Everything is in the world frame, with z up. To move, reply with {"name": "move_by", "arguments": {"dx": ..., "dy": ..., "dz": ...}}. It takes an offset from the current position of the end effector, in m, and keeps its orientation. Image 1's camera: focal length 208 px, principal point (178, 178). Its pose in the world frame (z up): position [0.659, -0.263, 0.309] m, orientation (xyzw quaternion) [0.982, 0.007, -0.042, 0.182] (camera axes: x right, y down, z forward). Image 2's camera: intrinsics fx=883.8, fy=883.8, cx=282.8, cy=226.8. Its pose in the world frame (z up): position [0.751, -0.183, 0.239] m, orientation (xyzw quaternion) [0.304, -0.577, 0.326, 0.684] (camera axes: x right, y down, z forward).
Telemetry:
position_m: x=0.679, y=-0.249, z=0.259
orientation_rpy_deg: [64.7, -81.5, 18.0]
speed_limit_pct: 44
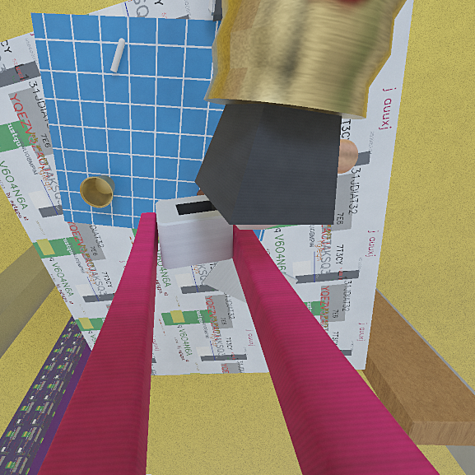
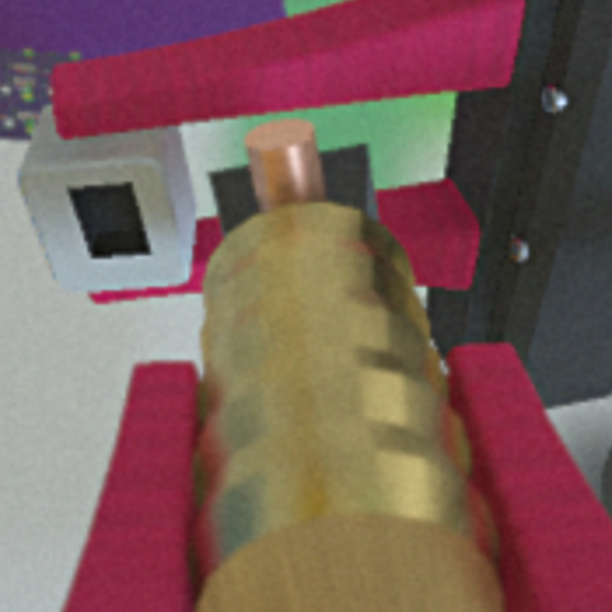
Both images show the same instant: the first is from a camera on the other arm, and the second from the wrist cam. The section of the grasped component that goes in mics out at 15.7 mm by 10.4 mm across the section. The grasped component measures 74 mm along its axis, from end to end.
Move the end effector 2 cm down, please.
{"name": "move_by", "arguments": {"dx": 0.000, "dy": 0.000, "dz": -0.020}}
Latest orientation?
[64.7, -81.5, 18.0]
